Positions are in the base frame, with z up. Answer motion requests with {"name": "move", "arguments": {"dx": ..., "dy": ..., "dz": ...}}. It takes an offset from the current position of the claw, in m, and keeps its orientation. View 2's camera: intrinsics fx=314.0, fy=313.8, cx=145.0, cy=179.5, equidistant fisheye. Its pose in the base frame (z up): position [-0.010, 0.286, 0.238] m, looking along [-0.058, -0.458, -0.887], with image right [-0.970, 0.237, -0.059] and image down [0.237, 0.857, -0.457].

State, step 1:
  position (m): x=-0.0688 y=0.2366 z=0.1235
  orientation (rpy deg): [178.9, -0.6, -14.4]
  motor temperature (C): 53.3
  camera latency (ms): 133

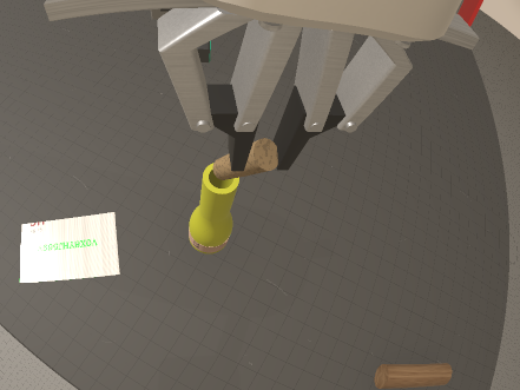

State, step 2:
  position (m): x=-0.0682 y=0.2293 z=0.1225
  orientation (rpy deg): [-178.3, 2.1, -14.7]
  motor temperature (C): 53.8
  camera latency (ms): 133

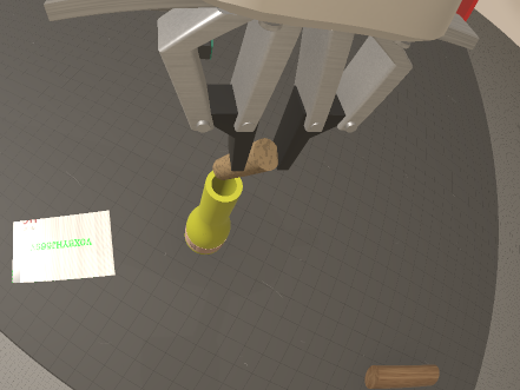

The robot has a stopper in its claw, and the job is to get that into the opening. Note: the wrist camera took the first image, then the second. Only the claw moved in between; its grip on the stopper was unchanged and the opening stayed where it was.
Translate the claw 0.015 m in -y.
{"name": "move", "arguments": {"dx": 0.0000, "dy": -0.0150, "dz": 0.0000}}
